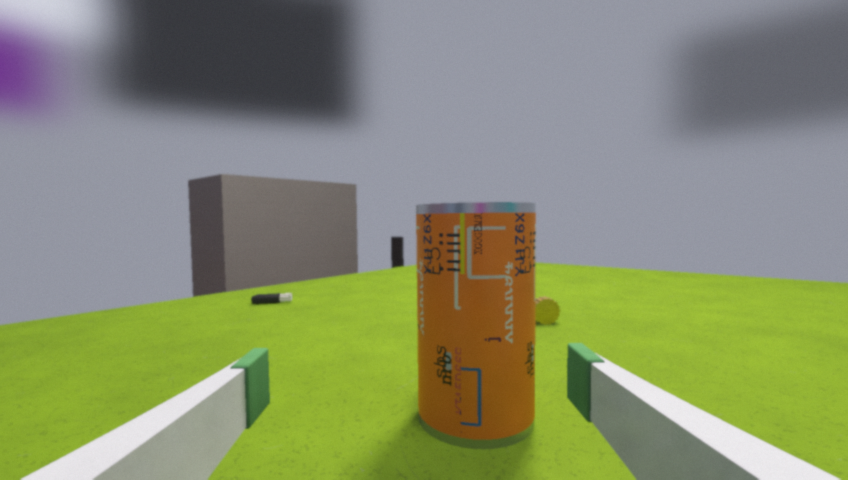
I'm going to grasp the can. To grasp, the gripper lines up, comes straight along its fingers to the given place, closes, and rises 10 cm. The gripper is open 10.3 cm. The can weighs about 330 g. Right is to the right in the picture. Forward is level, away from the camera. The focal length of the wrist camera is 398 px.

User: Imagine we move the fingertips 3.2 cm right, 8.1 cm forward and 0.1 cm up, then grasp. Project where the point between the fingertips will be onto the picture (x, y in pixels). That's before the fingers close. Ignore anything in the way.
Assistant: [479, 314]

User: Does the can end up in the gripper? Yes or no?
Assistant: Yes
